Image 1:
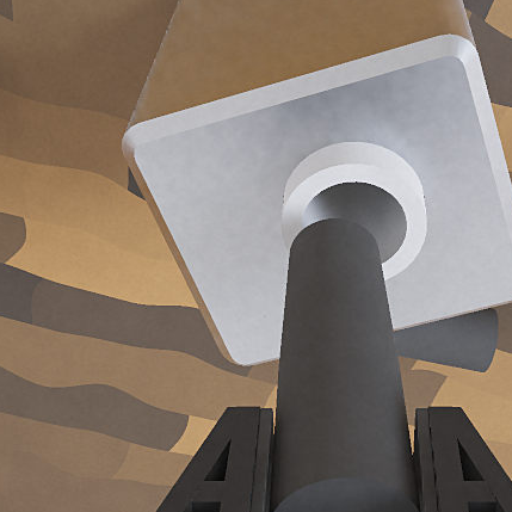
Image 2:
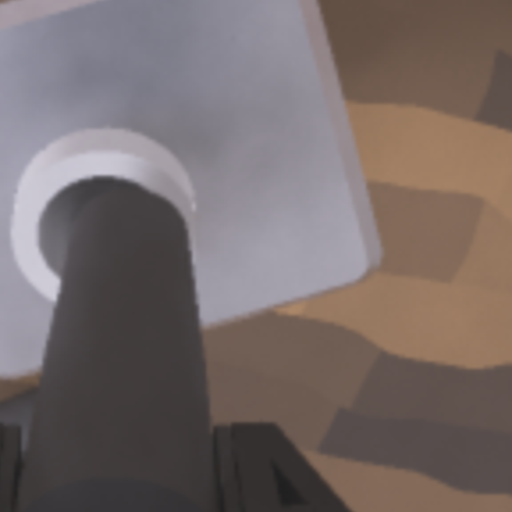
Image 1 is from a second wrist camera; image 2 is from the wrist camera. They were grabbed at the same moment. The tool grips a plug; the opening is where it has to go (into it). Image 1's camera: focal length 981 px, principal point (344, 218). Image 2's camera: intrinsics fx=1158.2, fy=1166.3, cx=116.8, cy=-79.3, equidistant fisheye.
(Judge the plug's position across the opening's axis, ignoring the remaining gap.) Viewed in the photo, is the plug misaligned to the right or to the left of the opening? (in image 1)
Left

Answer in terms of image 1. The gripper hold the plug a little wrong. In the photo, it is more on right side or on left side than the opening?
Left side

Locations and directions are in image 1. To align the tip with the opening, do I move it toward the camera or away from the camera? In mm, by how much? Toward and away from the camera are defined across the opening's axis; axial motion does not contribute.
Toward, 1.7 mm

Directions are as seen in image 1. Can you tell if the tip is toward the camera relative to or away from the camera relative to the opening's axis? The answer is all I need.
Away

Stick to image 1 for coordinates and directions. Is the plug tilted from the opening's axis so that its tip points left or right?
Left

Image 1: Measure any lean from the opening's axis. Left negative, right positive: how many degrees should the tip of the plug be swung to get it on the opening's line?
2°
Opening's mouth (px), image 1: (354, 227)
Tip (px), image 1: (334, 256)
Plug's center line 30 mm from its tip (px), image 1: (341, 431)
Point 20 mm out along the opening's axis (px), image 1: (355, 328)
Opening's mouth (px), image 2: (104, 236)
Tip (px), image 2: (130, 240)
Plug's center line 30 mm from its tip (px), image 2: (120, 439)
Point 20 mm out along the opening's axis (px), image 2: (102, 351)
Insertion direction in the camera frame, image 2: [0.00, -0.23, 0.97]
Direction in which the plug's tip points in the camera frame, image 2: [0.03, -0.23, 0.97]
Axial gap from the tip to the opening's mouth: 3.9 mm
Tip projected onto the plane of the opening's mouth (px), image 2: (129, 221)
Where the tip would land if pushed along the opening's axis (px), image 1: (334, 238)

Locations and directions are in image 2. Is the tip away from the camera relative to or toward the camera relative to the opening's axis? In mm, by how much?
Toward, 1.7 mm

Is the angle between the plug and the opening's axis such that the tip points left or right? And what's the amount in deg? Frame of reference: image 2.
Right, 2°
